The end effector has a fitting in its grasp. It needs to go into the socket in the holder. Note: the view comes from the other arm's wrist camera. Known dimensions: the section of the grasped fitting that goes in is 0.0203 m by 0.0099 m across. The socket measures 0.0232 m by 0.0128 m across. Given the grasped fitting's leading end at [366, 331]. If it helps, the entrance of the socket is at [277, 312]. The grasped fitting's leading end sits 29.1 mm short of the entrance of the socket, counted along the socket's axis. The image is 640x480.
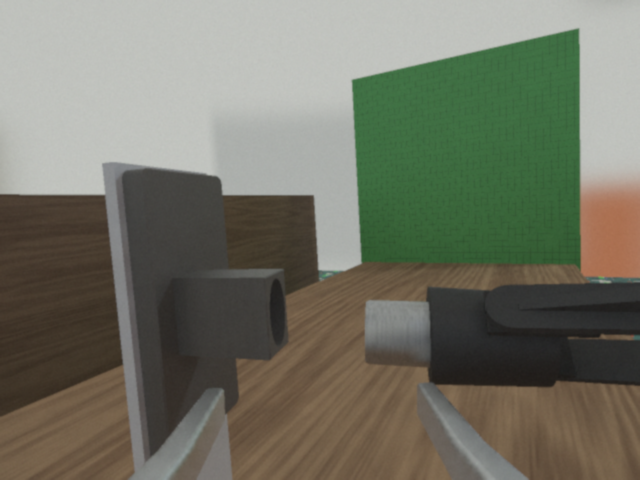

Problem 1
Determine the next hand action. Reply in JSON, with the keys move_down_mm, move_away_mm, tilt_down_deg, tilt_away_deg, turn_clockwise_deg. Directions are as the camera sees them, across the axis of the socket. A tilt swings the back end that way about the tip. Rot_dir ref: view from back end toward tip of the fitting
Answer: {"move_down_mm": -5.4, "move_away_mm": -5.5, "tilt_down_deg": -1, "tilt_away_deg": -6, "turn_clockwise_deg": -19}

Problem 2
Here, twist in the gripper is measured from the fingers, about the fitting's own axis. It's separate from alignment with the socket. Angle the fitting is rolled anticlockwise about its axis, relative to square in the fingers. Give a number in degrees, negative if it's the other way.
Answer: 25.9
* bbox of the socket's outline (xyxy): [269, 278, 285, 346]
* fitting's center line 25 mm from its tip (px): [445, 334]
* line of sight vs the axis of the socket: 67.0 deg
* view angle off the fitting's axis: 85.8 deg
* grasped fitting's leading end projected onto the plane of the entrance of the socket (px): [283, 328]
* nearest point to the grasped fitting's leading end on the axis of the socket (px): [362, 314]
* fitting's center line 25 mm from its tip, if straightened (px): [446, 334]
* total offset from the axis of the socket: 8 mm
